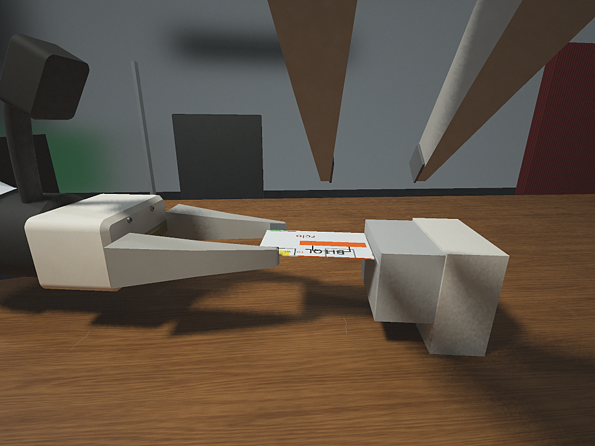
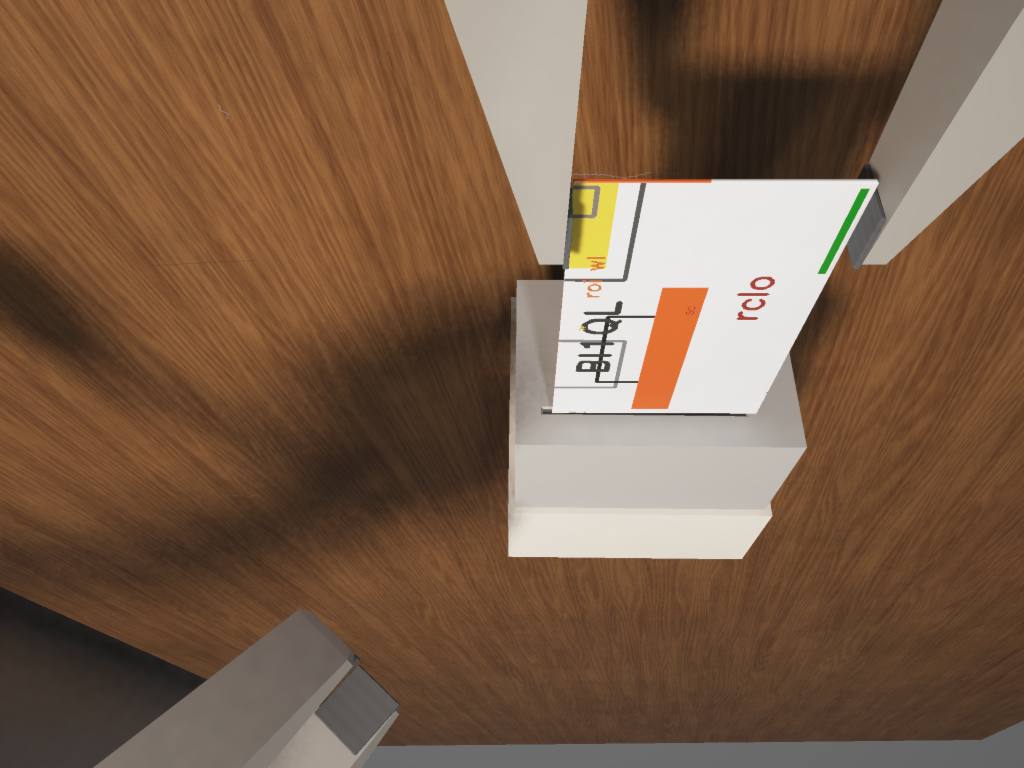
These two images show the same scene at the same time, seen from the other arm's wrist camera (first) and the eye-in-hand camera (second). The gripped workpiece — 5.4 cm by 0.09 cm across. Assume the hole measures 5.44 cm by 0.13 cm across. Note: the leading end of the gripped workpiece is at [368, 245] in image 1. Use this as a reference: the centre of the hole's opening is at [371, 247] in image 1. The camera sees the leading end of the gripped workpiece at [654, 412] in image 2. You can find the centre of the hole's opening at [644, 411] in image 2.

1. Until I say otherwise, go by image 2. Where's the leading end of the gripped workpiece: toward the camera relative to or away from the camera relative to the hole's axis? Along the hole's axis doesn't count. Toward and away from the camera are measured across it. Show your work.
Image 2: tip at [654, 412], hole at [644, 411]
Image 1: tip at [368, 245], hole at [371, 247]
Let g be the gap along the axis, d the offset away from image 2's camera, and s the offset to the right in image 2
s ≈ 2.4 mm
In image 2 it looks 0.5 mm out along the axis: 0.5 g + 0.87 d - 0.01 s = 0.5
In image 1 it looks 2.5 mm out along the axis: 0.98 g + 0.12 d + 0.14 s = 2.5
Solving: g = 2.3 mm, d = -0.7 mm
Answer: toward

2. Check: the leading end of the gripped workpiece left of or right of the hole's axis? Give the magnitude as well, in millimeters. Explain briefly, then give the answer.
Tip at [654, 412], hole at [644, 411]
Gap along the axis ≈ 2.3 mm
Pushed straight in, it lands at [652, 416]
Its miss has a component of 9.1 px right
Scale that way ≈ 3.79 px/mm
Offset = 9.1 / 3.79 = 2.4 mm
Answer: right, 2.4 mm
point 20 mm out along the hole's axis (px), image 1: [346, 246]
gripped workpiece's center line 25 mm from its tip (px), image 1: [337, 243]
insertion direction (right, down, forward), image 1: [1.00, 0.03, -0.05]
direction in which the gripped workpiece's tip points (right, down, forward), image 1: [1.00, 0.03, -0.05]
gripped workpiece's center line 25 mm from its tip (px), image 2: [669, 362]
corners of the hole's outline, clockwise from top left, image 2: [546, 408], [742, 410], [743, 414], [546, 412]
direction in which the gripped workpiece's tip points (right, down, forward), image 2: [0.00, 0.50, 0.86]
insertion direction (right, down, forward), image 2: [0.00, 0.51, 0.86]
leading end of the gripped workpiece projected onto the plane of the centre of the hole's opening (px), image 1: [371, 245]
